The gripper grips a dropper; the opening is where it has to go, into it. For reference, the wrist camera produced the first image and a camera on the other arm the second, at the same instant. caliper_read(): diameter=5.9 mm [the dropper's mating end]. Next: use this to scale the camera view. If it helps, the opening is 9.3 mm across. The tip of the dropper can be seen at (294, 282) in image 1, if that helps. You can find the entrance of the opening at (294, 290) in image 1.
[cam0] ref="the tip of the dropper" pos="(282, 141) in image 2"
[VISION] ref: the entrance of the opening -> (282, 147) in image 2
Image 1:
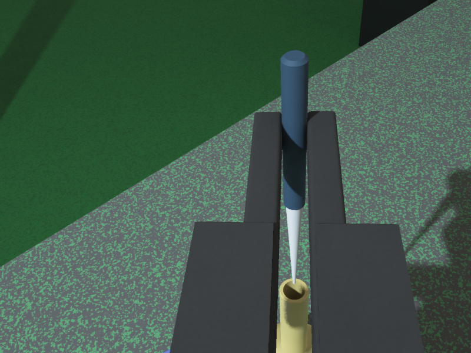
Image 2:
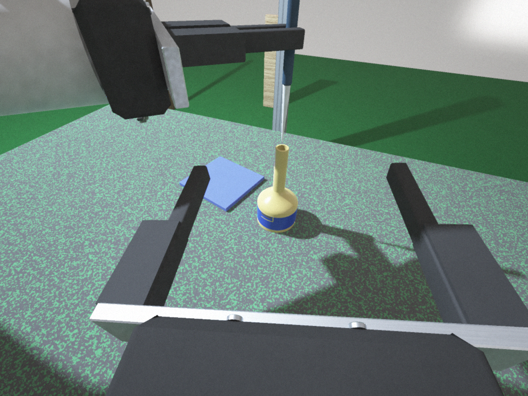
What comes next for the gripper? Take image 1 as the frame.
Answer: It's lined up and straight, so slide it straight in.
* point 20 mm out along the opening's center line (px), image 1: (294, 262)
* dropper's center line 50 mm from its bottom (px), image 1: (294, 200)
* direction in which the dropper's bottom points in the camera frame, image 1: [0.08, 0.72, 0.69]
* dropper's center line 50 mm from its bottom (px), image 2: (287, 82)
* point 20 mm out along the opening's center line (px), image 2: (284, 127)
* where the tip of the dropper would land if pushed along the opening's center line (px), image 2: (281, 147)
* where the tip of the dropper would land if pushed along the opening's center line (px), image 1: (294, 291)
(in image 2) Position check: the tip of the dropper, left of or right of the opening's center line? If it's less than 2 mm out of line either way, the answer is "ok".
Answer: ok
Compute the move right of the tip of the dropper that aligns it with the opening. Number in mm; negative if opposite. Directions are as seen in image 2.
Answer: 0.7
